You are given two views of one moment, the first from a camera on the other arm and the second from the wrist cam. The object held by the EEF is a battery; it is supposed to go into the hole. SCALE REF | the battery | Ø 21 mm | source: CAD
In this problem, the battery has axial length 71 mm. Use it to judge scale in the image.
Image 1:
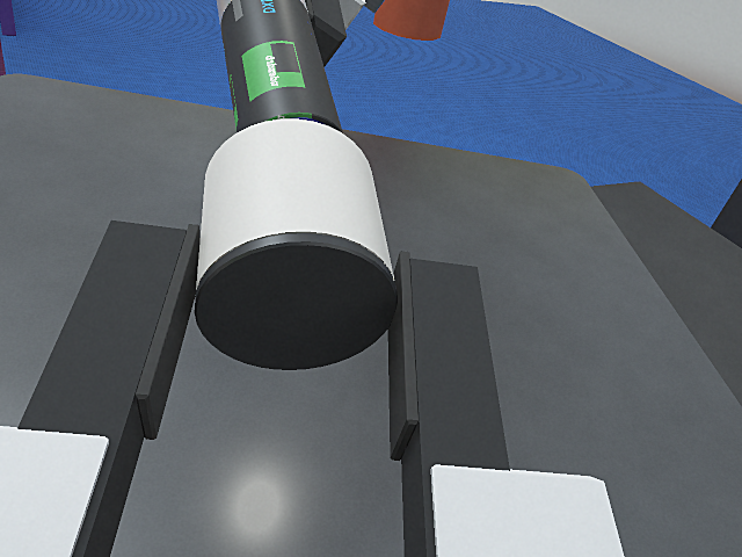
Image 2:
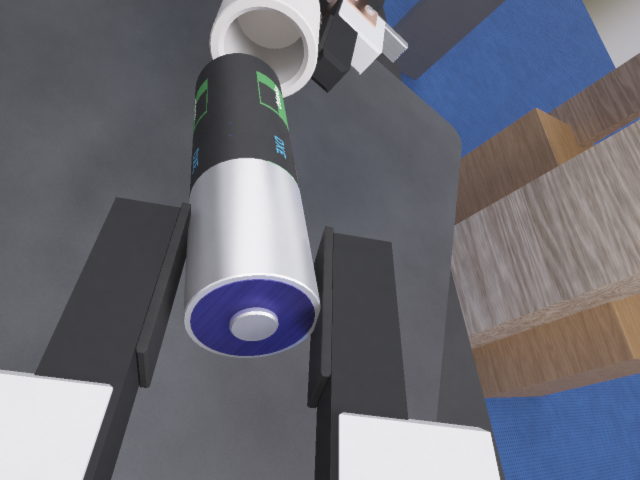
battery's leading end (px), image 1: [294, 155]
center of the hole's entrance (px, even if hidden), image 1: [290, 189]
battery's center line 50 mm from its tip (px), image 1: [262, 9]
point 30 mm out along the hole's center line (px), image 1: [284, 95]
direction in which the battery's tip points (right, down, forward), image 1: [0.22, 0.82, -0.53]
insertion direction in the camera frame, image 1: [0.13, 0.74, -0.66]
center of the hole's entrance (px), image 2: [263, 52]
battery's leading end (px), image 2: [238, 93]
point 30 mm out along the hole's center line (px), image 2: [249, 114]
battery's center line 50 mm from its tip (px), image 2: [247, 231]
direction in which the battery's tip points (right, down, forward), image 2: [-0.14, -0.70, 0.70]
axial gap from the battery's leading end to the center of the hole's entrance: 16.5 mm
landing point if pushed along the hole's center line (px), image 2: [247, 61]
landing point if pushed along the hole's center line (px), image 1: [298, 211]
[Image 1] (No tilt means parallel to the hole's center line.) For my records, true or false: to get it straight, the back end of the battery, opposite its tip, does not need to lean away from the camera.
False
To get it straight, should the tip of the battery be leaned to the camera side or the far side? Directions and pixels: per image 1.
Lean it 8° to the camera side.
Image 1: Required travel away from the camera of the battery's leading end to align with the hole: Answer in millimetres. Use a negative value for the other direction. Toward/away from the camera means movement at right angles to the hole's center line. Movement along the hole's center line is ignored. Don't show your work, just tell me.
-5.2
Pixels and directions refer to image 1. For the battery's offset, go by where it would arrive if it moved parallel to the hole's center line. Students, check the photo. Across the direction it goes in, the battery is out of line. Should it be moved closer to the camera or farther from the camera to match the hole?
Closer
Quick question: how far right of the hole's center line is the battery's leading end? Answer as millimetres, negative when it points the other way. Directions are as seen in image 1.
+1.2
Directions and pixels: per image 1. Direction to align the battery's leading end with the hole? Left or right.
left
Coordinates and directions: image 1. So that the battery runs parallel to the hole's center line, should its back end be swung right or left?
right
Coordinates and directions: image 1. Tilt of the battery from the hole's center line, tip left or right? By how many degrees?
right, 6°
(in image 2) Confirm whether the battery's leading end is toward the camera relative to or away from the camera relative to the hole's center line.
away
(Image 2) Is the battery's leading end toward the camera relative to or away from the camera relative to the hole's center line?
away
